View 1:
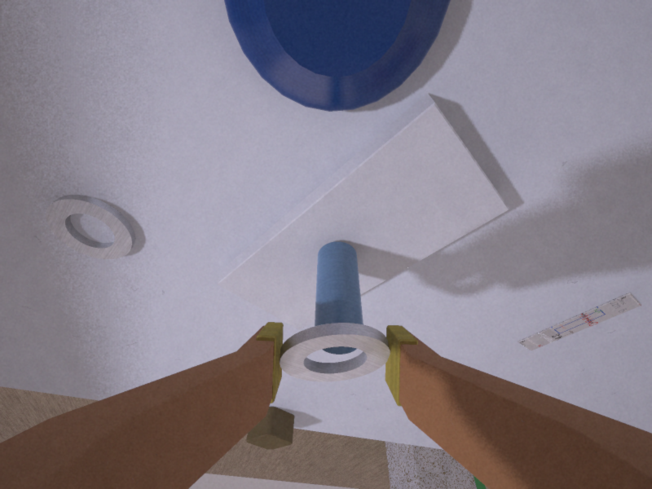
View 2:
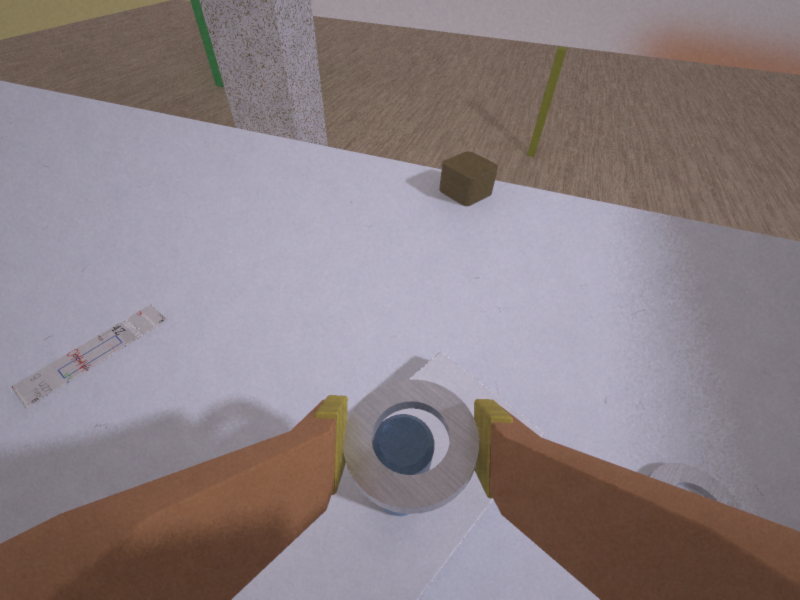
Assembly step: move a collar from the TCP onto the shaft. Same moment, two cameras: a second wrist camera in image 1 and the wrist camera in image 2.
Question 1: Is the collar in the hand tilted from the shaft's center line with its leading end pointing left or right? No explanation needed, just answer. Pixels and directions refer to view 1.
left

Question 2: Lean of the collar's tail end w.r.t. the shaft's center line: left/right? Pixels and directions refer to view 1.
right

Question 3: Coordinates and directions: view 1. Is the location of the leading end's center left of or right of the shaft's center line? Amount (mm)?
left, 1.9 mm

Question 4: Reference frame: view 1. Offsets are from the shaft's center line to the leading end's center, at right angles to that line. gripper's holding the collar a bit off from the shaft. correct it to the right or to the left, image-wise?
to the right

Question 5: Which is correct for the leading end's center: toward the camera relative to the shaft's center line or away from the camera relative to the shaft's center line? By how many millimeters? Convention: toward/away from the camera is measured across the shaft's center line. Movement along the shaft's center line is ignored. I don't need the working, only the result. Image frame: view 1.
toward, 2.0 mm

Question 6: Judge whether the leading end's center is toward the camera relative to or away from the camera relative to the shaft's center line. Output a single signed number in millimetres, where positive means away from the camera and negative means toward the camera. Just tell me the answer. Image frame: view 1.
-2.0

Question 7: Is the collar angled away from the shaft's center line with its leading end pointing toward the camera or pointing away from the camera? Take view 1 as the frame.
toward

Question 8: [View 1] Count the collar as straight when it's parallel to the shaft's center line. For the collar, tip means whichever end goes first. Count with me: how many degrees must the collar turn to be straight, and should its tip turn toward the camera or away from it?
5 degrees, away from the camera.
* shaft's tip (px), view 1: [339, 344]
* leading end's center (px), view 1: [334, 349]
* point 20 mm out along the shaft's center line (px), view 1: [340, 401]
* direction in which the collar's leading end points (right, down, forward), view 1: [-0.08, -0.72, 0.69]
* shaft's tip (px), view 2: [403, 440]
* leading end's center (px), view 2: [411, 442]
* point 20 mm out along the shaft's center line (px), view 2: [406, 409]
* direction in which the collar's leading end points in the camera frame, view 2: [0.06, 0.74, 0.67]
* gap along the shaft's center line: 3.4 mm
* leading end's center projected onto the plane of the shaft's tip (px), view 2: [410, 446]
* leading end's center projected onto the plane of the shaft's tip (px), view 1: [334, 341]

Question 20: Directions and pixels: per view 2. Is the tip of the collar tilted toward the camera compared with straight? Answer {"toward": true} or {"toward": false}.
{"toward": true}

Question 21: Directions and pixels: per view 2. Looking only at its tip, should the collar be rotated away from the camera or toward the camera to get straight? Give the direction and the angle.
Away from the camera, 4°
